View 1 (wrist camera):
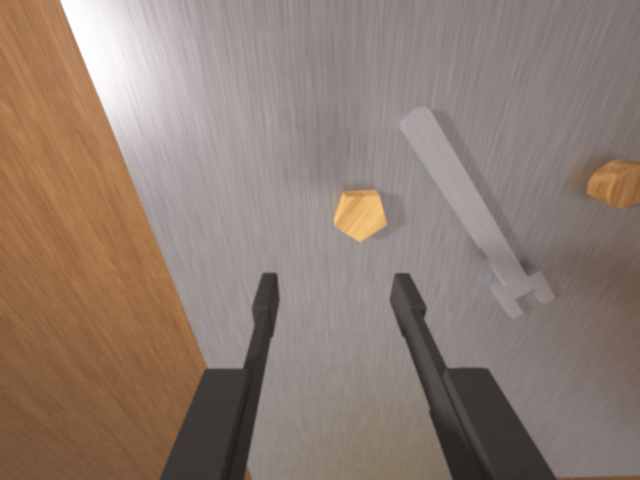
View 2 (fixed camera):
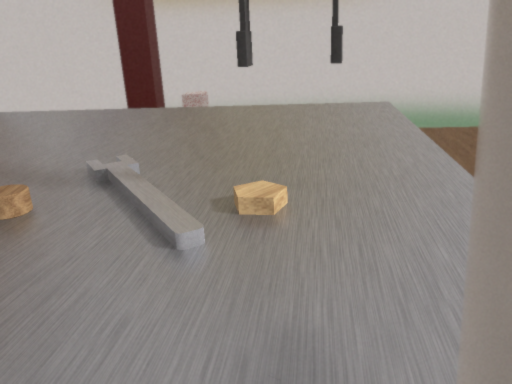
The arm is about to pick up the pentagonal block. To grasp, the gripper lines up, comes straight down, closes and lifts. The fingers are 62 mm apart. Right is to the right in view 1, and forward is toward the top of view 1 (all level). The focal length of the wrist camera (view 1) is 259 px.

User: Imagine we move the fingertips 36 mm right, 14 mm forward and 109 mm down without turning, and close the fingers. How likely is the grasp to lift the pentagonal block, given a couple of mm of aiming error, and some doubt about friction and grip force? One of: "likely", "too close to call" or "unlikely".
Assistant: likely

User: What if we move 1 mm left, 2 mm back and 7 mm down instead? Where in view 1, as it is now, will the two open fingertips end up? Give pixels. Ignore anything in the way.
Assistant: [279, 282] and [386, 282]

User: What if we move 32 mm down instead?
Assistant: [285, 255] and [379, 256]
